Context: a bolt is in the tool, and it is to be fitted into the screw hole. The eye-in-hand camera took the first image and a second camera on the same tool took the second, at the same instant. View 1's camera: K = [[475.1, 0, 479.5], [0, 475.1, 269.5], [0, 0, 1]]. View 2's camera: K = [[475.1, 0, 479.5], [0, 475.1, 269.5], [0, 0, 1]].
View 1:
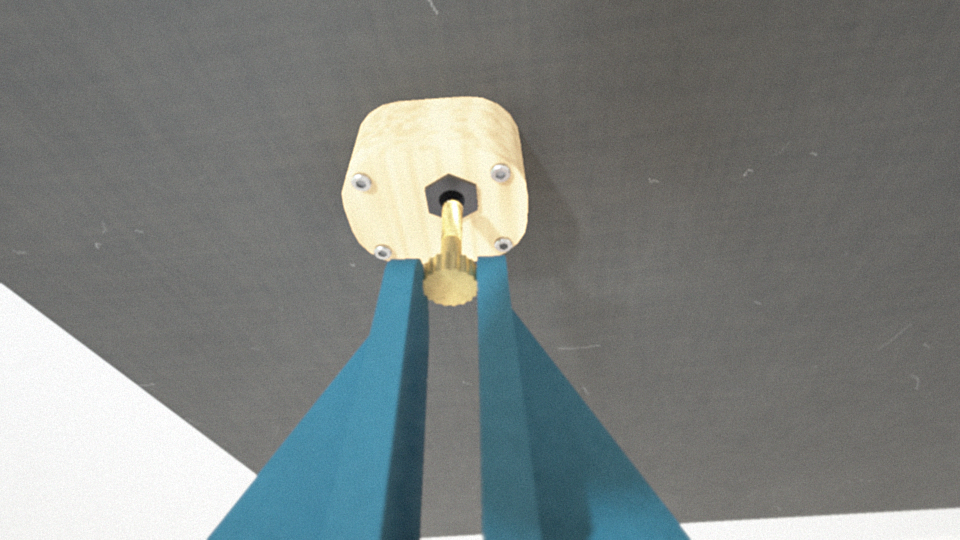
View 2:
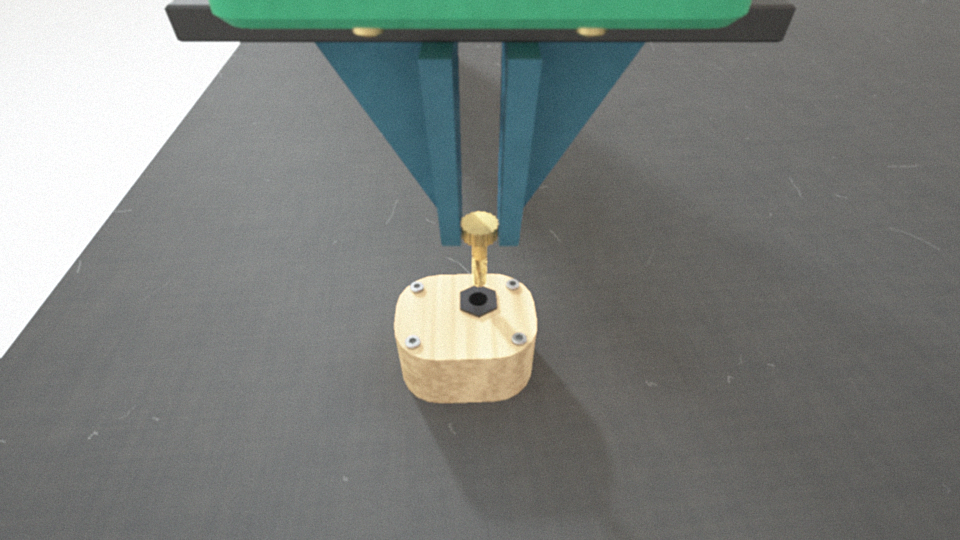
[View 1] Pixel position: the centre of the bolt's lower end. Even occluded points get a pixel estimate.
(452,207)
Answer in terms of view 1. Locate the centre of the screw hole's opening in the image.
(451,200)
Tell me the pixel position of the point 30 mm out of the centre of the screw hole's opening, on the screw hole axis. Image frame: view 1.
(448,315)
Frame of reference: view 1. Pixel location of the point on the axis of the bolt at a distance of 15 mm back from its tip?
(451,262)
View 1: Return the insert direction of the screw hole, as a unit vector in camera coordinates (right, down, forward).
[-0.02, -0.74, 0.68]
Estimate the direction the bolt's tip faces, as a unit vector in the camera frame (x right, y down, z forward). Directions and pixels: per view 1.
[-0.02, -0.74, 0.68]
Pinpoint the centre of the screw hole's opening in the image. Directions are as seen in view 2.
(478,299)
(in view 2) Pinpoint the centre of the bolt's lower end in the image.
(479,281)
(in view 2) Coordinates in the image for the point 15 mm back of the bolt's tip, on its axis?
(479,241)
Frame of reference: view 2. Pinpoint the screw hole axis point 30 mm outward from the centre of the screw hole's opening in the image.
(477,214)
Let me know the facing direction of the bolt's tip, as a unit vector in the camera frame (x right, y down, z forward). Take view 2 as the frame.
[0.00, 0.72, 0.69]
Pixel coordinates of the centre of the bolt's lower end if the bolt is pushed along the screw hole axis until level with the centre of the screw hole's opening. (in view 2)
(479,293)
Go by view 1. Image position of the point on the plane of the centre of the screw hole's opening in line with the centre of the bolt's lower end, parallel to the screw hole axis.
(453,192)
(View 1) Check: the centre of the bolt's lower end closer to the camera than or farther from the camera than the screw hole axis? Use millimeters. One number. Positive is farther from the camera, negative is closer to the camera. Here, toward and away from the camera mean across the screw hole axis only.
-2.1
